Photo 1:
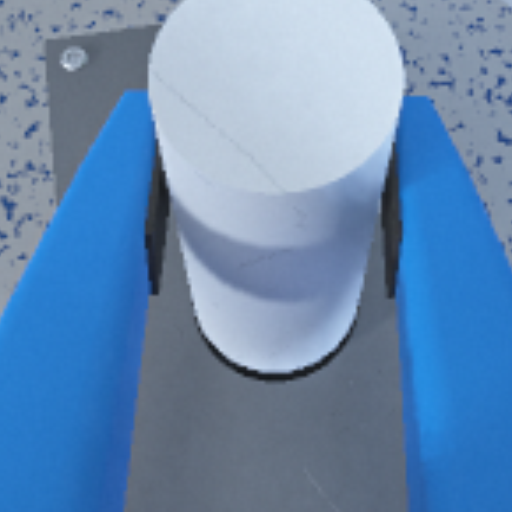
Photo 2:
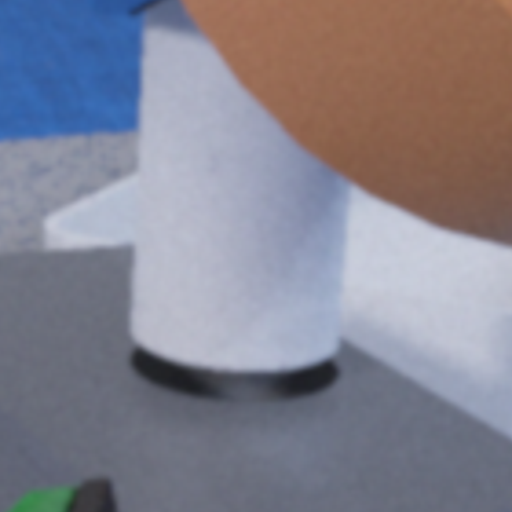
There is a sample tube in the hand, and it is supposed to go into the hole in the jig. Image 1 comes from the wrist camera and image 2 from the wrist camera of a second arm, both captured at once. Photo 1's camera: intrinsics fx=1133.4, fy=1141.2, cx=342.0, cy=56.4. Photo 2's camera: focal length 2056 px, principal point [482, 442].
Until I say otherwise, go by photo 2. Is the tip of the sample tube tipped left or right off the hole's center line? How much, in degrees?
0 deg
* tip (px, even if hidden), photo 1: [276, 289]
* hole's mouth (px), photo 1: [276, 297]
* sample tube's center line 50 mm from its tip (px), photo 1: [276, 174]
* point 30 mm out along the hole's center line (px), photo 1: [276, 237]
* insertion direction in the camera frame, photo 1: [-0.05, 0.48, 0.88]
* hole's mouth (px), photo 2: [235, 365]
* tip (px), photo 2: [235, 341]
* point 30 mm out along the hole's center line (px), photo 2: [248, 152]
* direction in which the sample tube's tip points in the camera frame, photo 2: [-0.10, 0.93, 0.36]
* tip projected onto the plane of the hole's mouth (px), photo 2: [234, 364]
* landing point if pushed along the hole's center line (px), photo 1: [276, 295]
